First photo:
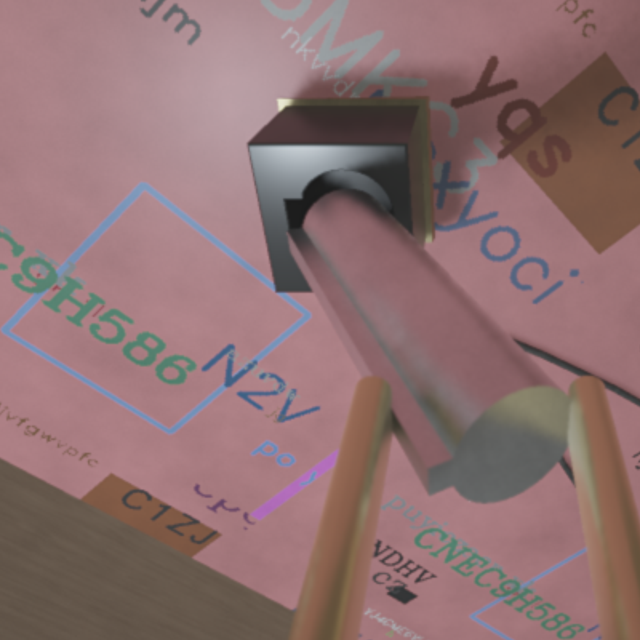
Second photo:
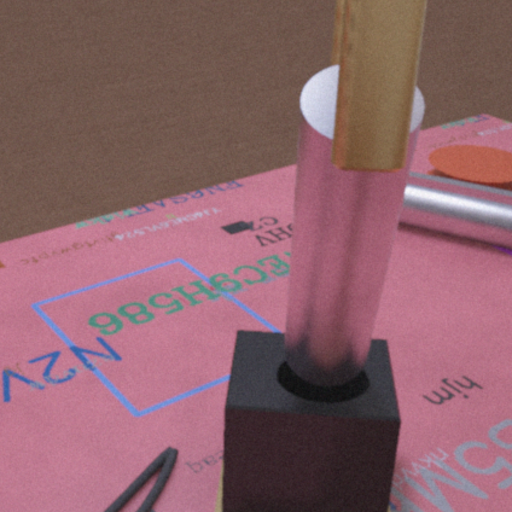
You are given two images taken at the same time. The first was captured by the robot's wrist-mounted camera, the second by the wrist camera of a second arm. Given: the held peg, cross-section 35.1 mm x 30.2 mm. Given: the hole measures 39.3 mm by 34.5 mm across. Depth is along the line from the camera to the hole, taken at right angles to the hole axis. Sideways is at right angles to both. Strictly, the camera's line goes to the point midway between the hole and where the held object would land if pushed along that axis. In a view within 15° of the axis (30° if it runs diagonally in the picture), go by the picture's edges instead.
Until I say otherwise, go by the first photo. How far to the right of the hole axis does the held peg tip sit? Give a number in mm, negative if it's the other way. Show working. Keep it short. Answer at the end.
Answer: Leading end at [345, 229], hole at [346, 214]
Gap along the axis ≈ 12.8 mm
Pushed straight in, it lands at [352, 214]
Its miss has a component of 5.1 px to the right
Scale that way ≈ 2.77 px/mm
Offset = 5.1 / 2.77 = 1.8 mm
=> +1.8

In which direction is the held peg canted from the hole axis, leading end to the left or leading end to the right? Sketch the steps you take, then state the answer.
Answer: Leading end at [345, 229]
50 mm back along its center line: [397, 295]
If it were straight, that would be at [312, 306]
The difference has a component of 74.0 px to the right
At about 3.53 px/mm, that's 74.0 / 3.53 = 21.0 mm
Its back end leans asin(21.0 / 50) = 25° that way, so its leading end points to the left
=> left
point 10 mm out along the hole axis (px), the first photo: [341, 226]
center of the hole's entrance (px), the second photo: [322, 376]
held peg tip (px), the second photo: [325, 349]
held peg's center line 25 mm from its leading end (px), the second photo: [331, 311]
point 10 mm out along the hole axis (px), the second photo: [324, 353]
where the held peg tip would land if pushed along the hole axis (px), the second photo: [322, 379]

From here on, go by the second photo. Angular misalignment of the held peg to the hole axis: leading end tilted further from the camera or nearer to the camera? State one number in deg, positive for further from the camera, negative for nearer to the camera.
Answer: +28

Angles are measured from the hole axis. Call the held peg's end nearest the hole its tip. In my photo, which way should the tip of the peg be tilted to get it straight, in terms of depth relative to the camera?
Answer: Toward the camera
